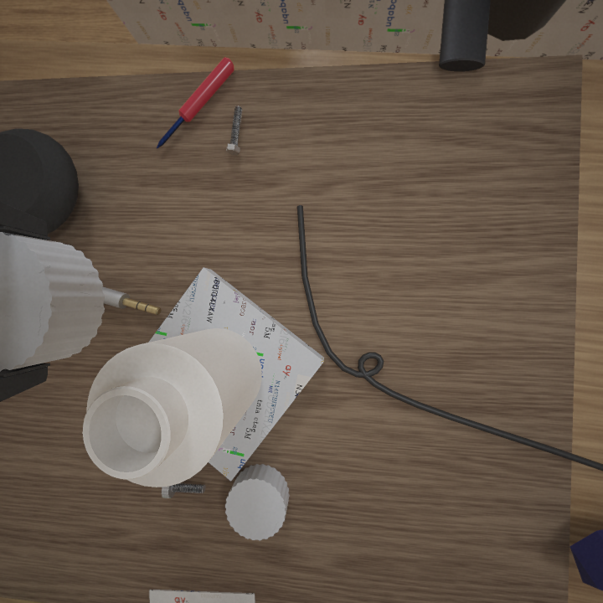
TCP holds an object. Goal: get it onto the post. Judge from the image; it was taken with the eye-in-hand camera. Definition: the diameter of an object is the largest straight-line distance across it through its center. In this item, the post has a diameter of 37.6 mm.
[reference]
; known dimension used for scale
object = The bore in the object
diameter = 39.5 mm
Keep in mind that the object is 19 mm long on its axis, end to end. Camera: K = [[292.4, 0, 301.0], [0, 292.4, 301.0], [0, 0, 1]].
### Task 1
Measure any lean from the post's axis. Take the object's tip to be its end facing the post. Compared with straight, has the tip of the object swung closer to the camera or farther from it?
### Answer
closer

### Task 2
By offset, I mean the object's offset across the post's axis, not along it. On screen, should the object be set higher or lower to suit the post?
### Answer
lower

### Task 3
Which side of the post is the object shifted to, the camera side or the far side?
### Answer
The far side, 6.2 mm.

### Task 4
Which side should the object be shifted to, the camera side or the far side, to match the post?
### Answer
The camera side, 6.2 mm.

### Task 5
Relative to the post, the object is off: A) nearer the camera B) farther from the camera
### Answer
B
